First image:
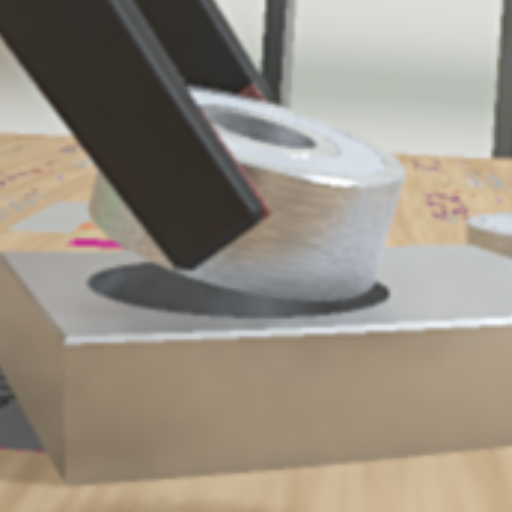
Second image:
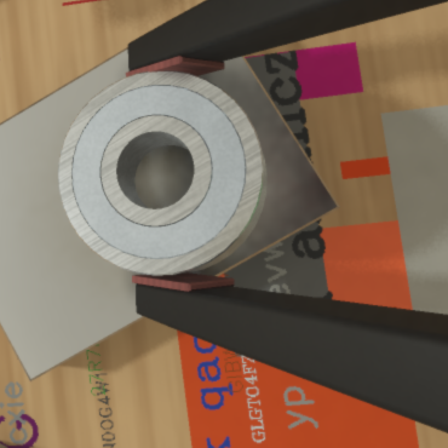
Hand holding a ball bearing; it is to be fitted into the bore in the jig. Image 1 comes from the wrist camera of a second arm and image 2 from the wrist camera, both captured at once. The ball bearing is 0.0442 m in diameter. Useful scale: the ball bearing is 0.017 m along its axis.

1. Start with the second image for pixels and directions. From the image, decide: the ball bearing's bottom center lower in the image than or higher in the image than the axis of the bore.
Lower
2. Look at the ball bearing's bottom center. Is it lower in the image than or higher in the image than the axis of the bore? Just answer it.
Lower
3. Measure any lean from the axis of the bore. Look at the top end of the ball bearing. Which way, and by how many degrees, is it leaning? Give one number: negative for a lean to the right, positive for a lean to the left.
+14°
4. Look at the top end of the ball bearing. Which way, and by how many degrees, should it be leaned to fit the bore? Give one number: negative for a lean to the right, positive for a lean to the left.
-14°
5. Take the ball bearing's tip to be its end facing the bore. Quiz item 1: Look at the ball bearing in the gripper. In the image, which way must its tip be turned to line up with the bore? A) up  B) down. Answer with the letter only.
A
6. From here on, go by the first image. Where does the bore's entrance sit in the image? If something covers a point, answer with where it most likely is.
(238, 285)
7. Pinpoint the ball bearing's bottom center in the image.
(232, 239)
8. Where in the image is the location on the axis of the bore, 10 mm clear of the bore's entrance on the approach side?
(241, 216)
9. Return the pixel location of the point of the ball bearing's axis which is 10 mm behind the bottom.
(249, 176)
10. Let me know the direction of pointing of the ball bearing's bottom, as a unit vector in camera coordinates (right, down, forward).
[-0.31, 0.94, 0.17]
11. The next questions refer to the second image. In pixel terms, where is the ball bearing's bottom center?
(169, 179)
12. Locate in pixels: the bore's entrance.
(158, 160)
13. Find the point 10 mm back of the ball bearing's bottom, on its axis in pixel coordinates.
(161, 174)
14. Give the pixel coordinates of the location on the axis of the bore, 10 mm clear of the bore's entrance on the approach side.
(160, 157)
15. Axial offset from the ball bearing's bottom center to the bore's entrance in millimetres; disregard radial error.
5.8 mm
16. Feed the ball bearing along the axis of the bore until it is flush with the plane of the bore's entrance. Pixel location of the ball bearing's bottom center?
(168, 180)
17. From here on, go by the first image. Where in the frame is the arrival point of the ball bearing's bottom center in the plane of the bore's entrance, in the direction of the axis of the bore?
(231, 278)
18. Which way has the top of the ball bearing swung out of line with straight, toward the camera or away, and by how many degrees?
Toward the camera, 8°
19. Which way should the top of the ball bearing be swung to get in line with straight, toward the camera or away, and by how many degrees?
Away from the camera, 8°
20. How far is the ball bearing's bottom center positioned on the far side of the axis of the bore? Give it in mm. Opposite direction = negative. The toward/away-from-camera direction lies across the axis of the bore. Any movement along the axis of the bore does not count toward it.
5.5
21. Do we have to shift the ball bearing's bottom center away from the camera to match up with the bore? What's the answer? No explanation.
No
